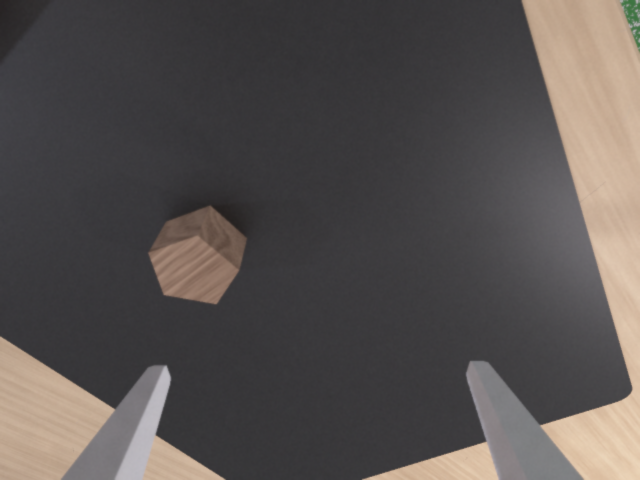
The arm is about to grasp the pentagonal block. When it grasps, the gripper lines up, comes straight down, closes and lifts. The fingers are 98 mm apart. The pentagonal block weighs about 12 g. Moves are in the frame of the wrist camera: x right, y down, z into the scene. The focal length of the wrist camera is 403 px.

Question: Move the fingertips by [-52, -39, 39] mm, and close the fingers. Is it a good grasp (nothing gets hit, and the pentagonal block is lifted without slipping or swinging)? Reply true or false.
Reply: true
